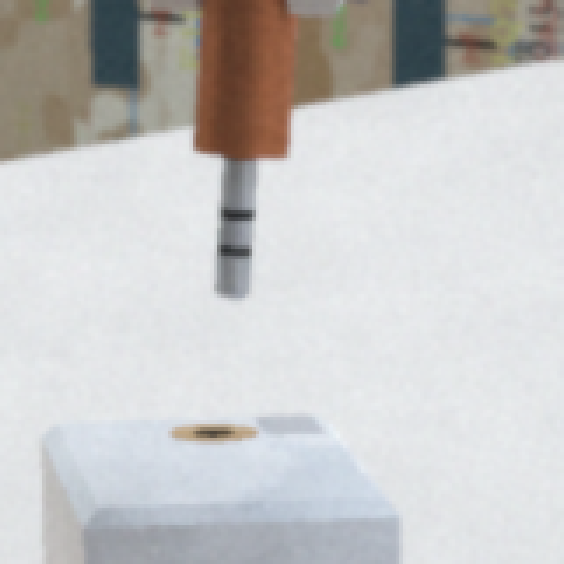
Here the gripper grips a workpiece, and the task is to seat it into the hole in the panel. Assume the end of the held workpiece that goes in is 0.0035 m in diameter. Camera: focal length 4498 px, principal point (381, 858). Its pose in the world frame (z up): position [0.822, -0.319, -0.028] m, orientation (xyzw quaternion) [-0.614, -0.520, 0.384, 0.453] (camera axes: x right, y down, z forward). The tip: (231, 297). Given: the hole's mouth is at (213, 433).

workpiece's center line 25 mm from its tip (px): (247, 38)
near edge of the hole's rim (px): (213, 437)
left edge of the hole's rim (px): (193, 433)
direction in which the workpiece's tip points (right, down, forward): [-0.07, 0.96, 0.25]
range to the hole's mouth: 44.7 cm
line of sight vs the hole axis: 78°
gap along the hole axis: 14 mm
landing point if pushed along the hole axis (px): (233, 434)
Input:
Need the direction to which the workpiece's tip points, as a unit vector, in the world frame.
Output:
[0.03, -0.08, -1.00]
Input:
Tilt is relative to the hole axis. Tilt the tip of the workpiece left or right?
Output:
Right
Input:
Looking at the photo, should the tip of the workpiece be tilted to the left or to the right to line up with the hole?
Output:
To the right.
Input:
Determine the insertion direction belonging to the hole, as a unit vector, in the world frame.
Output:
[0.00, 0.00, -1.00]
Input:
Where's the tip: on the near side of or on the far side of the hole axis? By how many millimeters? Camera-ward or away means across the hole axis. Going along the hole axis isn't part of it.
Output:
0 mm
